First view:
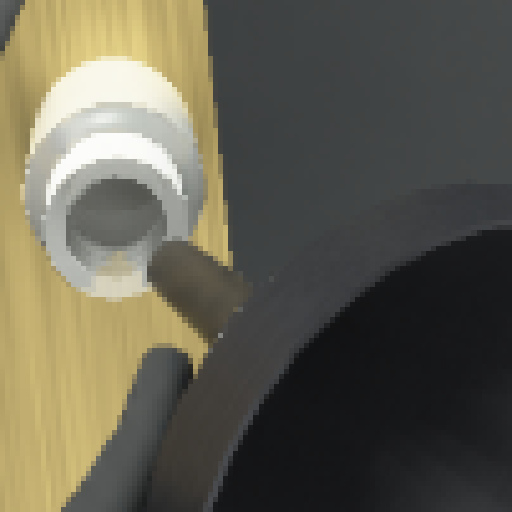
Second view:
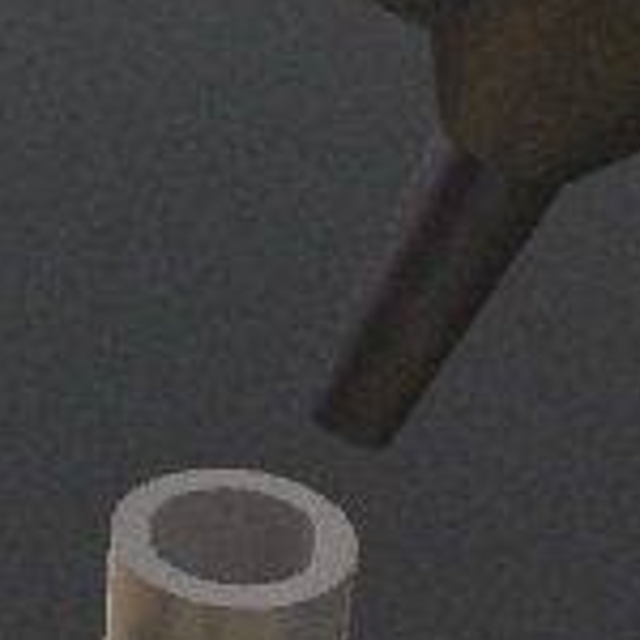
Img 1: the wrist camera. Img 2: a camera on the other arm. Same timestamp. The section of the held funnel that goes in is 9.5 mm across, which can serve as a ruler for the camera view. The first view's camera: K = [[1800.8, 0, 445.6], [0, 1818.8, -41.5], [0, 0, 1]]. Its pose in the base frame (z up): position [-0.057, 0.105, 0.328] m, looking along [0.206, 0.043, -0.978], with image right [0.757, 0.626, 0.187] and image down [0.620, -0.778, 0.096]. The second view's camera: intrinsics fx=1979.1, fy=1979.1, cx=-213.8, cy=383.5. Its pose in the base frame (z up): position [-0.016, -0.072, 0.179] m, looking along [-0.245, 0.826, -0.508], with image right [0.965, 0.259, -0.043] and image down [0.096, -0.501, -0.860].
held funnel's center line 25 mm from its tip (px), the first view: (263, 342)
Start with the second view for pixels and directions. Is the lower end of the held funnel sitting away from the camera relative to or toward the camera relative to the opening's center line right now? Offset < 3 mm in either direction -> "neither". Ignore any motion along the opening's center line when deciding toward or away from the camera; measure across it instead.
neither
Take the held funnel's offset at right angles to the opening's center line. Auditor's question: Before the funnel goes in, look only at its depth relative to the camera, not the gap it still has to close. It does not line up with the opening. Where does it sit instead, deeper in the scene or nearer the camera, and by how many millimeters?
Deeper in the scene, 2 mm
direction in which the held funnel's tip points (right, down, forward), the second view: [-0.36, 0.82, 0.44]
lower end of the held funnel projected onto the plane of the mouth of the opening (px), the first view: (171, 247)
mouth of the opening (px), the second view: (232, 534)
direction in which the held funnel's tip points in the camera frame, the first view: [-0.54, -0.21, 0.81]
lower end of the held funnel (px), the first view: (174, 267)
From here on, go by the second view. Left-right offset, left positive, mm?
-7 mm
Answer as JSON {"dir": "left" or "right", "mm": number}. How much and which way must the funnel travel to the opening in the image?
{"dir": "left", "mm": 7}
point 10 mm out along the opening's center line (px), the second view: (242, 427)
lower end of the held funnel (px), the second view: (343, 421)
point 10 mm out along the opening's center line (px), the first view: (116, 247)
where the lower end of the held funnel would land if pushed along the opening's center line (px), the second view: (331, 528)
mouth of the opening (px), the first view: (116, 228)
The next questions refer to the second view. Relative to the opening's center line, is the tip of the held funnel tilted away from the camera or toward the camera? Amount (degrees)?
9° toward
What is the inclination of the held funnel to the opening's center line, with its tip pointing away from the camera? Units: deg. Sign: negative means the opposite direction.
-9
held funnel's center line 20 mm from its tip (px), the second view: (477, 195)
